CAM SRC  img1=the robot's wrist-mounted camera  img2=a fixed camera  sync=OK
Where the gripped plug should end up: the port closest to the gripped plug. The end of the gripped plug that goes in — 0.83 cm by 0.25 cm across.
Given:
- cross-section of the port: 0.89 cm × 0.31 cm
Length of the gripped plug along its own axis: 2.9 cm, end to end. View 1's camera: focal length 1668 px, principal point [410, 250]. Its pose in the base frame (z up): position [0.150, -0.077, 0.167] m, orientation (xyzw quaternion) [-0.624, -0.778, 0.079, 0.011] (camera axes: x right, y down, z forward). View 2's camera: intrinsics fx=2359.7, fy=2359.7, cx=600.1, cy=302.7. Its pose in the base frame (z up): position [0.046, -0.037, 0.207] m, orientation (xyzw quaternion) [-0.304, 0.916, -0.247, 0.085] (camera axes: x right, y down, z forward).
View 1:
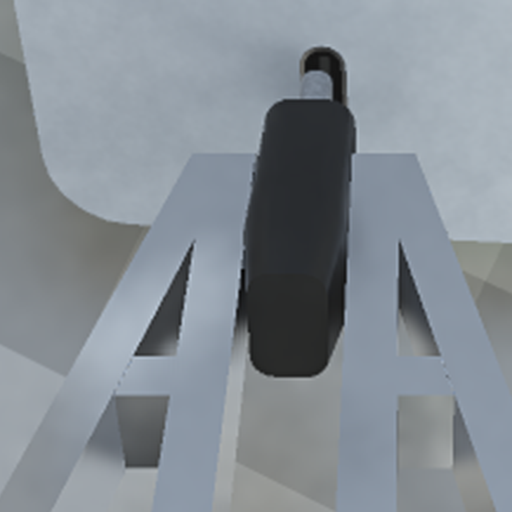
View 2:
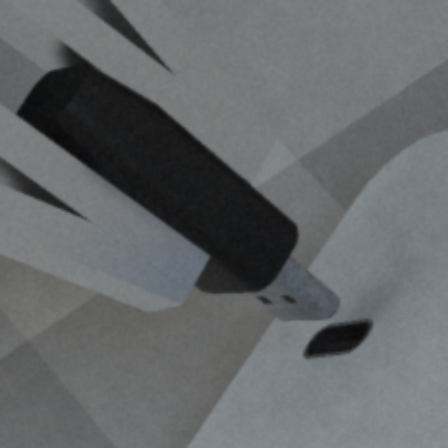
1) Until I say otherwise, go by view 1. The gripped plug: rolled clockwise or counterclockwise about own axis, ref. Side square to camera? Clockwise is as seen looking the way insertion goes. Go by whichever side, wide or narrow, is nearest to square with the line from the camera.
Counterclockwise
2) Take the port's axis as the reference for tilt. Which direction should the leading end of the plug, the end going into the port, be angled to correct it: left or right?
right
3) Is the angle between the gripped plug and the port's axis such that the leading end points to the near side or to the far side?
Far side
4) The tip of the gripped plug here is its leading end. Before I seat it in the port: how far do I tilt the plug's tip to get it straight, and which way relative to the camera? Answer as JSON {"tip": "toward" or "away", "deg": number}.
{"tip": "toward", "deg": 6}
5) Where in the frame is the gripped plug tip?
[317, 114]
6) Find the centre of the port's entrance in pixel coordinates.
[324, 96]
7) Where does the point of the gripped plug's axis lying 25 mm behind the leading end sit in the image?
[293, 289]
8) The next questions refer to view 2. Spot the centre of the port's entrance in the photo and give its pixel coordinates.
[338, 339]
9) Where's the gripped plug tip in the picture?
[311, 310]
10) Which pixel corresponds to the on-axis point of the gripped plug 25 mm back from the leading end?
[92, 127]
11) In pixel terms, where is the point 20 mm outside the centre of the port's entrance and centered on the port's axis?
[169, 184]
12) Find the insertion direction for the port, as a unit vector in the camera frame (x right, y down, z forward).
[0.64, 0.64, 0.44]
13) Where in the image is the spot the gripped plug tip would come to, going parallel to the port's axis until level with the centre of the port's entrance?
[342, 338]
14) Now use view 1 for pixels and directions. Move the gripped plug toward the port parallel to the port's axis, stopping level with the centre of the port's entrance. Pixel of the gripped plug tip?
[324, 89]
